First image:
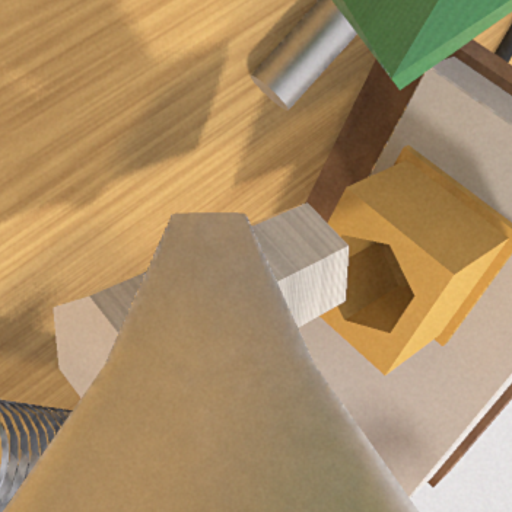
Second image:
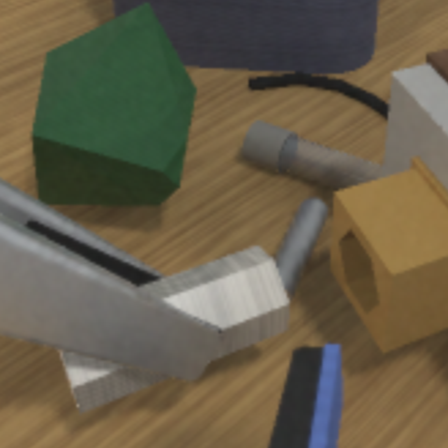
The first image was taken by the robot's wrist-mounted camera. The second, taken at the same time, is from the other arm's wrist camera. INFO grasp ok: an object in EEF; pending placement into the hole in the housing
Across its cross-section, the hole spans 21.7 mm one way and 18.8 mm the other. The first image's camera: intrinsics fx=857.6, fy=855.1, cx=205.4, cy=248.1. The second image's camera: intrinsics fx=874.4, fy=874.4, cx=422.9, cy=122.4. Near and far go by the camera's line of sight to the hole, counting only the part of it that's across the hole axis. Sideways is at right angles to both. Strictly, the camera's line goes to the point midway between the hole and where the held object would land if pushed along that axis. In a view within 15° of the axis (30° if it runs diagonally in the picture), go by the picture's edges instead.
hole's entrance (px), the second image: [358, 271]
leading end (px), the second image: [272, 287]
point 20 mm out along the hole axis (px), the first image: [304, 320]
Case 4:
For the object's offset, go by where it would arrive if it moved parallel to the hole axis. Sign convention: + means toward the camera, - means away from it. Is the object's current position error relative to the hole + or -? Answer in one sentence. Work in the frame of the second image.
The error is -.
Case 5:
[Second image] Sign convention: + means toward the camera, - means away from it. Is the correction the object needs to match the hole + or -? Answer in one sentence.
The correction is +.
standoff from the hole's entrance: 17.7 mm
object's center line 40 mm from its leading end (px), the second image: [102, 351]
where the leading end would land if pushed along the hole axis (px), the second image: [340, 265]
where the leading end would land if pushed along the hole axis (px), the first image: [360, 229]
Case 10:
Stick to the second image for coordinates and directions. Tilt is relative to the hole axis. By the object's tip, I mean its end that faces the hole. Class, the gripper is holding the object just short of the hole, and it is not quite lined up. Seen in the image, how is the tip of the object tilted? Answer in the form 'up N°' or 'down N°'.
up 2°
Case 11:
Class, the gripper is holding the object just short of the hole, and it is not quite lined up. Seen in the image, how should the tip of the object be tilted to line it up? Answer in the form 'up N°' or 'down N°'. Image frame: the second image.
down 2°
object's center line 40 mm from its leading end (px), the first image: [136, 340]
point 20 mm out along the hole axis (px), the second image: [279, 298]
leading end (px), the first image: [305, 257]
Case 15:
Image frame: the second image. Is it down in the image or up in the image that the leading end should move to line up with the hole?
down
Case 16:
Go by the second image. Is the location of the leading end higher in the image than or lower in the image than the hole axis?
higher
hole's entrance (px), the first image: [366, 283]
